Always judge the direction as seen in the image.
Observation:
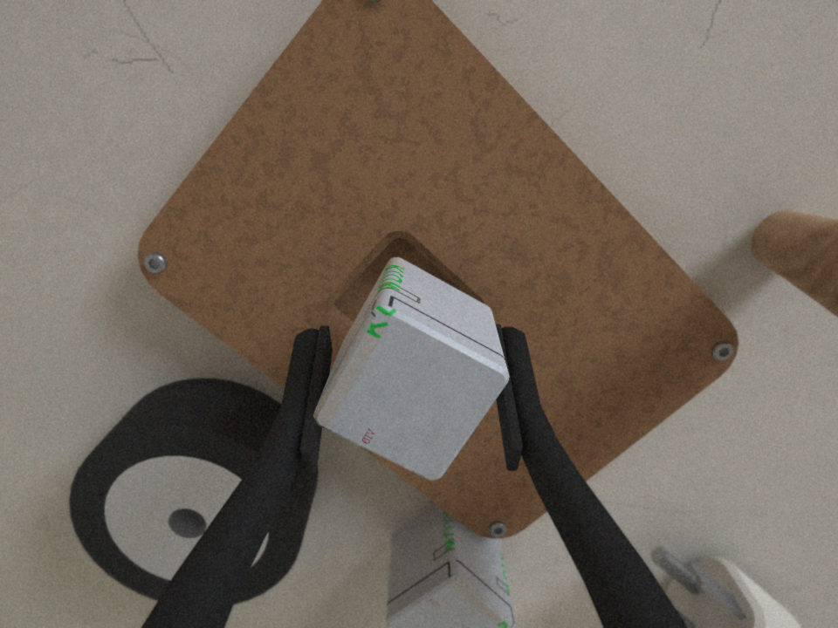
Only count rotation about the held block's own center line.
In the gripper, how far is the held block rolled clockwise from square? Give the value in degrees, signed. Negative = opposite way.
29.6
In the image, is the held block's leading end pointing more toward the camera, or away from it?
away
